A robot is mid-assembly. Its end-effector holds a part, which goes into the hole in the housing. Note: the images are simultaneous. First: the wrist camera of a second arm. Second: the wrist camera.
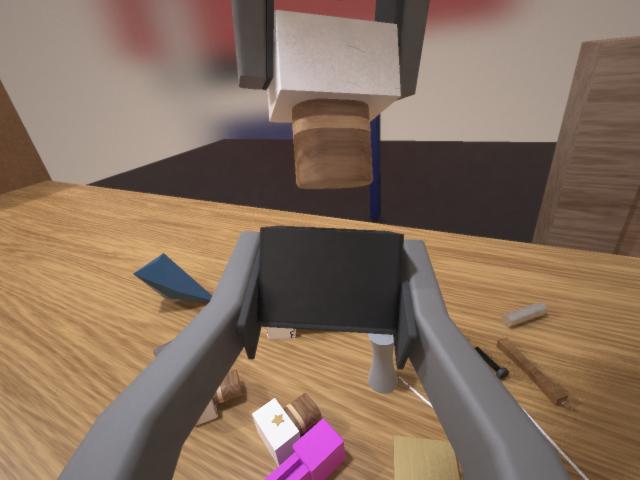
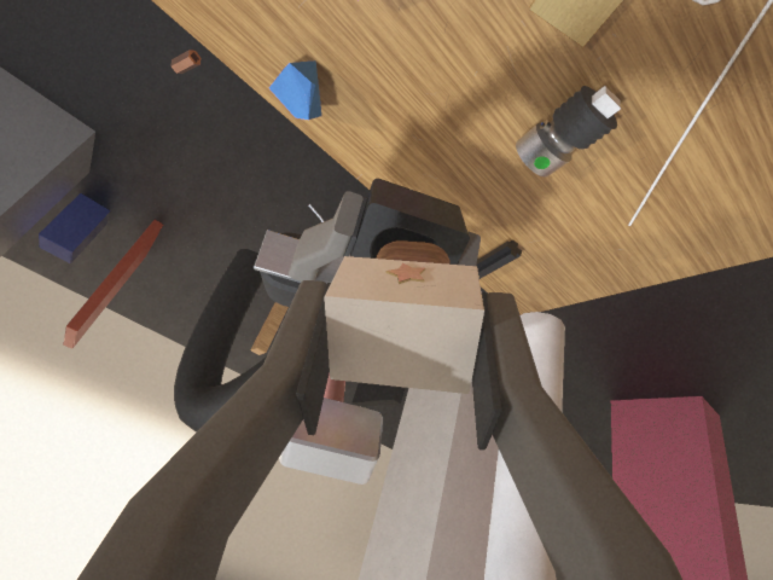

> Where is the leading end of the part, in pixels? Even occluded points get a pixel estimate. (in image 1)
(335, 185)
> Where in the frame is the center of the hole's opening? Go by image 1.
(332, 229)
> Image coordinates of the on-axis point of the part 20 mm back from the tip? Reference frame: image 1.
(331, 124)
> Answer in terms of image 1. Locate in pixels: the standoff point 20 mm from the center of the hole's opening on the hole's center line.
(335, 165)
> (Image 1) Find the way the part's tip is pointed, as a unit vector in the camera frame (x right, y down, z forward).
[0.06, 1.00, 0.03]
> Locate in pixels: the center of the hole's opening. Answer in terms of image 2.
(406, 254)
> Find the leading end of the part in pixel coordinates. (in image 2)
(412, 263)
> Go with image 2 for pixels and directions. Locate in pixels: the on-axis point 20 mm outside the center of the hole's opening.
(407, 283)
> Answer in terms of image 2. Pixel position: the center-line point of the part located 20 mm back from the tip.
(408, 293)
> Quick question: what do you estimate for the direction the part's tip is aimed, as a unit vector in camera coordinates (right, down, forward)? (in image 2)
[0.13, -0.51, 0.85]
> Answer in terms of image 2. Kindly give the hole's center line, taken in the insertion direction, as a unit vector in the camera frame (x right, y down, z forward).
[0.03, -0.57, 0.82]
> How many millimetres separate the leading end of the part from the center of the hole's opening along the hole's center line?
14.5 mm
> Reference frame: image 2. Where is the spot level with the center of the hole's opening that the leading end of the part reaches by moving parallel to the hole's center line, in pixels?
(411, 244)
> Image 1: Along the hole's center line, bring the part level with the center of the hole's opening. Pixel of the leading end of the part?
(332, 228)
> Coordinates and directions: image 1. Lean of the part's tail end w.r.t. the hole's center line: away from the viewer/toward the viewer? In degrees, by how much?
2° away
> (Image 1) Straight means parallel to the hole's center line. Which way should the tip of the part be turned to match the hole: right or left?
Left
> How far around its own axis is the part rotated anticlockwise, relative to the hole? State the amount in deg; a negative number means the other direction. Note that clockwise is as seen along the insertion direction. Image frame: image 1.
18
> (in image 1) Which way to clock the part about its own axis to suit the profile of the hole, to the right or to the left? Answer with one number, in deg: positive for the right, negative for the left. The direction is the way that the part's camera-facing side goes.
-18
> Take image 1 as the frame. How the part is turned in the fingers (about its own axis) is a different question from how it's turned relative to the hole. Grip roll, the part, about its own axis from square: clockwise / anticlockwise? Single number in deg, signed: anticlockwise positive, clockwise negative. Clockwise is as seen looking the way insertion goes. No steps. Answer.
0
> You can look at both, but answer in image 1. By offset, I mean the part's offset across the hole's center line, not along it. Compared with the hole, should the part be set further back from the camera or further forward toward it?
Further forward
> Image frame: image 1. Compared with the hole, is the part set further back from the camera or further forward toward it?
Further back
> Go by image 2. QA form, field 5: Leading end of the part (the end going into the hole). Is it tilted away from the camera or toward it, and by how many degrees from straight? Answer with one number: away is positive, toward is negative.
4°
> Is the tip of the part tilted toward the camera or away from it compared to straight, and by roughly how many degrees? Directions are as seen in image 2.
Away from the camera, 4°
